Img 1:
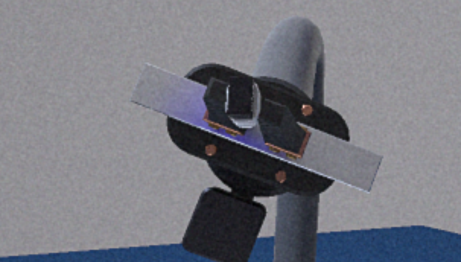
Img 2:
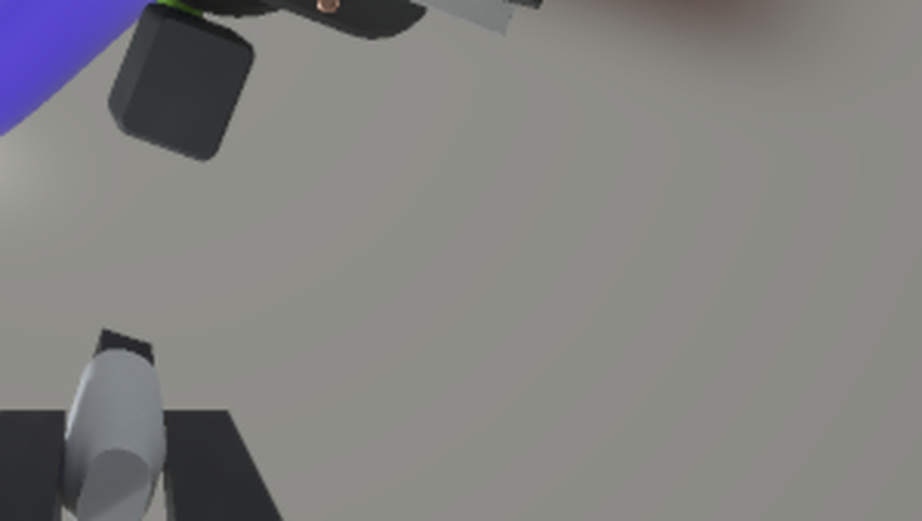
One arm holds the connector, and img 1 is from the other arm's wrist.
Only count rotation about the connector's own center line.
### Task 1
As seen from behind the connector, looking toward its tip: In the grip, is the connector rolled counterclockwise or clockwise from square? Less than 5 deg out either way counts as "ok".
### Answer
Clockwise
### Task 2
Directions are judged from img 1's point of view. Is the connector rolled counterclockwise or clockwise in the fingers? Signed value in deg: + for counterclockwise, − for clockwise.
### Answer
18
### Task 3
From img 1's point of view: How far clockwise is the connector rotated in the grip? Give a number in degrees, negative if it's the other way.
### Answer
-18
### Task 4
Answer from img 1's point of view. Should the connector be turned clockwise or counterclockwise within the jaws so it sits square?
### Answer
Clockwise
